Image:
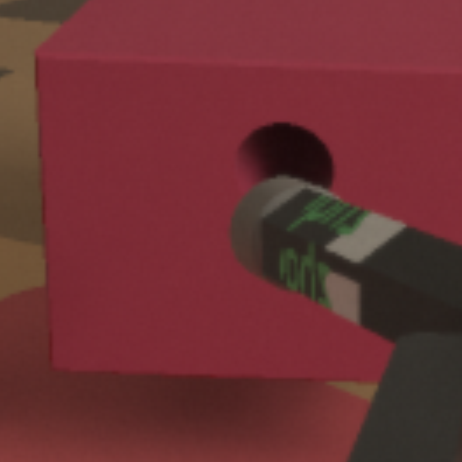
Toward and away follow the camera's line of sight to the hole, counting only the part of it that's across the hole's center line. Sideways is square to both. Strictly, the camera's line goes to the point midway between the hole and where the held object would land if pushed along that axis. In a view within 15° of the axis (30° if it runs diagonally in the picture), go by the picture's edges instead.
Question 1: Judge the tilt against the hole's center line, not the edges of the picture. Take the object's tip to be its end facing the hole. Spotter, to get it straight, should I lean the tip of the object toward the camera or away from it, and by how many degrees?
Toward the camera, 27.0°
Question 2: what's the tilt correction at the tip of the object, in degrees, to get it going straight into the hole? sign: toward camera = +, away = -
+27.0°
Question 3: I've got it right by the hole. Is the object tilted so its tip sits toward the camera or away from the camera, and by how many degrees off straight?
Tip away from the camera, 27.0°
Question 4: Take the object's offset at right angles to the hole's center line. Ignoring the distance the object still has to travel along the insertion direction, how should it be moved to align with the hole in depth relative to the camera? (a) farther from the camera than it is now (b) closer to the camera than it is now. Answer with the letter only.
a
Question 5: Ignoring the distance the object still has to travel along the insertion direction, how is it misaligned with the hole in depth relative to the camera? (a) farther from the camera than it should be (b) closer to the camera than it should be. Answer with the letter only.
b
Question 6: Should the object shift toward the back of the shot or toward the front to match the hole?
Toward the back
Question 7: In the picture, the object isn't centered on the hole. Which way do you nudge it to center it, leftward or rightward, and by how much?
Leftward, 2.0 mm
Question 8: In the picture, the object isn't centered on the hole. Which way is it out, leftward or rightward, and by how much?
Rightward, 2.0 mm
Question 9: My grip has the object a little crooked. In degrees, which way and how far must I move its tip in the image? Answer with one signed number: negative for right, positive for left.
-20.4°
